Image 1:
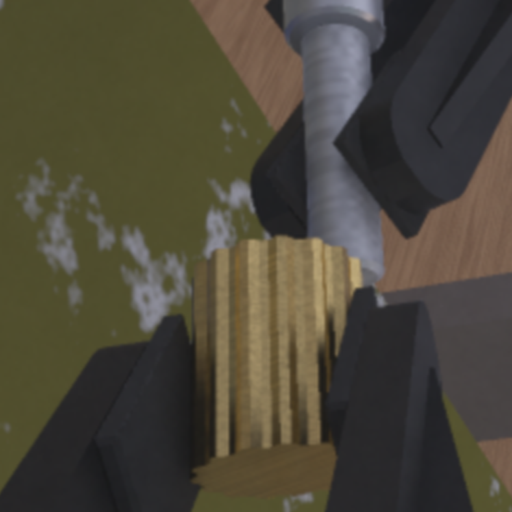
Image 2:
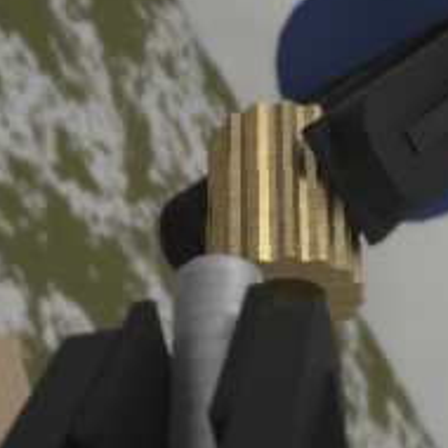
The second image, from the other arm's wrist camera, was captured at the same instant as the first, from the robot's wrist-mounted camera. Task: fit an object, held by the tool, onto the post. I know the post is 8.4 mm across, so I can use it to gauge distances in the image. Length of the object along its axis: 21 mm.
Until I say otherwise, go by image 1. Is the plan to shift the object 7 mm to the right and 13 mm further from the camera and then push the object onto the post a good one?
Yes. It's already straight, so go ahead.
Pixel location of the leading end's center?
[278, 273]
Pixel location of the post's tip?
[347, 279]
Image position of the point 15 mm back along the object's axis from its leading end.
[282, 412]
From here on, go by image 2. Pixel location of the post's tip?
[218, 273]
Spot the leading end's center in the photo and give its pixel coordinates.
[286, 299]
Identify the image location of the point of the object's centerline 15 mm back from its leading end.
[283, 188]
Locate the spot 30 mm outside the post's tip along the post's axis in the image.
[220, 43]
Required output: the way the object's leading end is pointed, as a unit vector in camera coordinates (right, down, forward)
[0.14, 0.81, -0.57]
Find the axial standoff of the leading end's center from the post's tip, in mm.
5
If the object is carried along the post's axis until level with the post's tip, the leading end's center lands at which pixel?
[287, 341]
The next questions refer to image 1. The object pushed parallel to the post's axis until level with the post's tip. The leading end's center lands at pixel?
[277, 228]
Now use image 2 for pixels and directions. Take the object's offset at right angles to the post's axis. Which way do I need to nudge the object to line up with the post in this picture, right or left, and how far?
Left, 7 mm
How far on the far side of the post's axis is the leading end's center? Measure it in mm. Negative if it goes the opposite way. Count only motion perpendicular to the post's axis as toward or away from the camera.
+14
